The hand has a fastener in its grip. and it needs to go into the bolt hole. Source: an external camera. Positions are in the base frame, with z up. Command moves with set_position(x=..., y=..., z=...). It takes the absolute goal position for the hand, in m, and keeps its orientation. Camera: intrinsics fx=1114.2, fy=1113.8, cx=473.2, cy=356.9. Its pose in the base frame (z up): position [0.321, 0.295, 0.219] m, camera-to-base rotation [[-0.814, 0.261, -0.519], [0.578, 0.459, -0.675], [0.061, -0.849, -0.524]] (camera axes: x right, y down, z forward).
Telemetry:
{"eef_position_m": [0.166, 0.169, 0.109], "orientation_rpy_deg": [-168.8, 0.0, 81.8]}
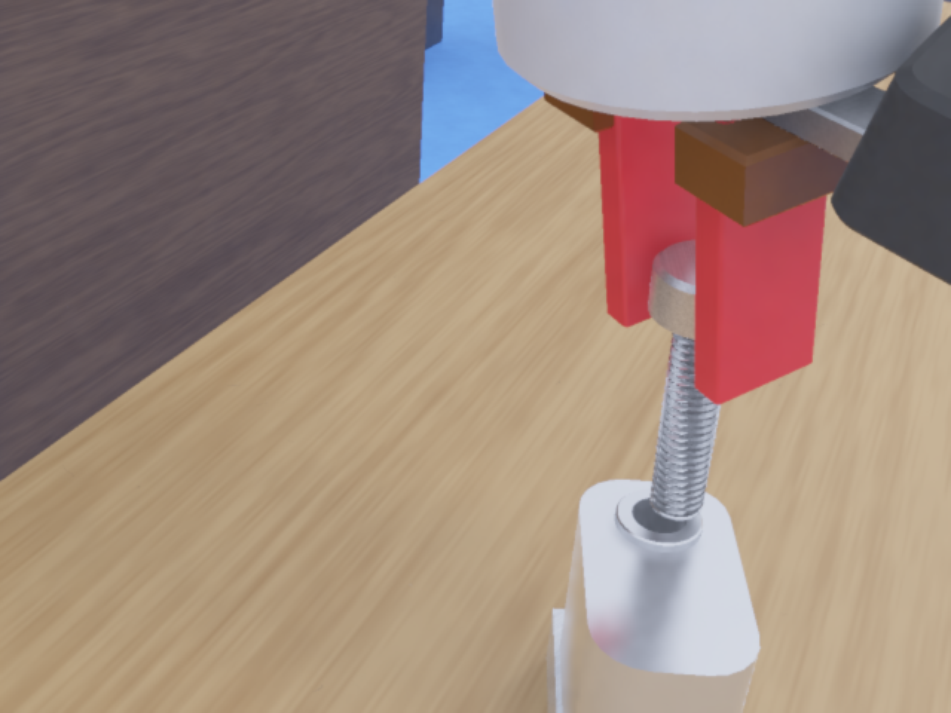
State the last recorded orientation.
[-168.8, 0.0, 81.8]
